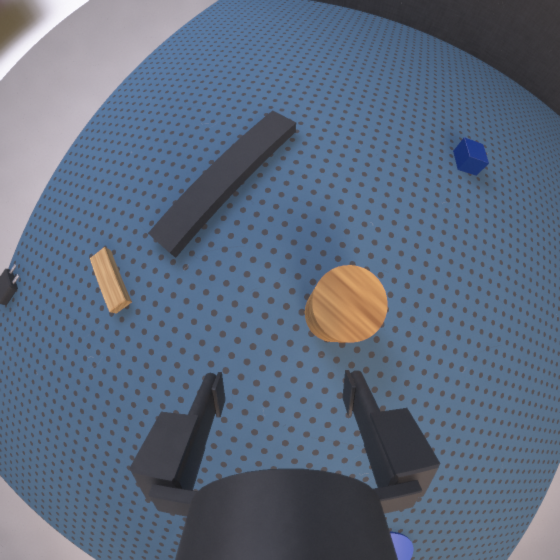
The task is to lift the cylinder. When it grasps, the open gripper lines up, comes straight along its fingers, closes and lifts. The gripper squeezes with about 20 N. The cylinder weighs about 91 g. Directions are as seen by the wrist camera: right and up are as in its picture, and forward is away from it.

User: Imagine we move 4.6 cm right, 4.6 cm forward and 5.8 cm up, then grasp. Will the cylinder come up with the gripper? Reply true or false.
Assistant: true
